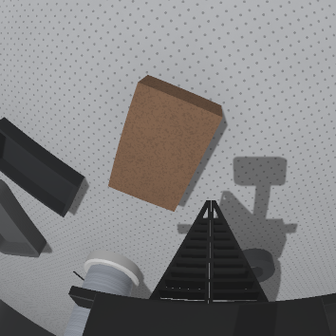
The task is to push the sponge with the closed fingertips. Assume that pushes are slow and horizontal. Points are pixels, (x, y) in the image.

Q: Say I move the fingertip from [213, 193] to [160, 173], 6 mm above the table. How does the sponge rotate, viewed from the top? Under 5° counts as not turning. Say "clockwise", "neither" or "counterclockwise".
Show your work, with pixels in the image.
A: In the image, it goes mostly left.
The center of mass is at [160, 147]. Projected to the push's height, it's at [162, 143].
The push's line passes below the center of mass.
Pushing left, below the center of mass, turns it clockwise.
Answer: clockwise
